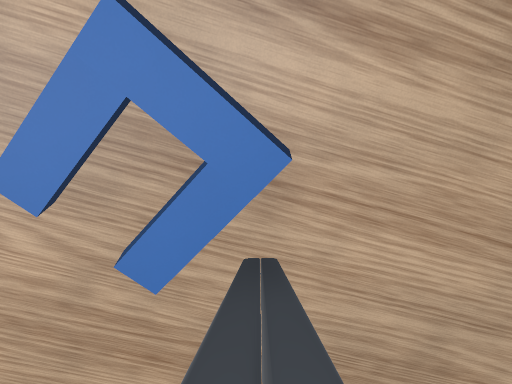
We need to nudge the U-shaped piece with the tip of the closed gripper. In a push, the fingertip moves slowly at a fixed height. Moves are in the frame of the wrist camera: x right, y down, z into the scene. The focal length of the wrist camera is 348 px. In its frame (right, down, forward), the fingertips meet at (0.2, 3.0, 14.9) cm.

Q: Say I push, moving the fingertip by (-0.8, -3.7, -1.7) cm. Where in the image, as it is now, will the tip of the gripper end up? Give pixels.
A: (240, 175)

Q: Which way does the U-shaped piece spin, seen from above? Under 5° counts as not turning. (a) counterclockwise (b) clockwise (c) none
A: a
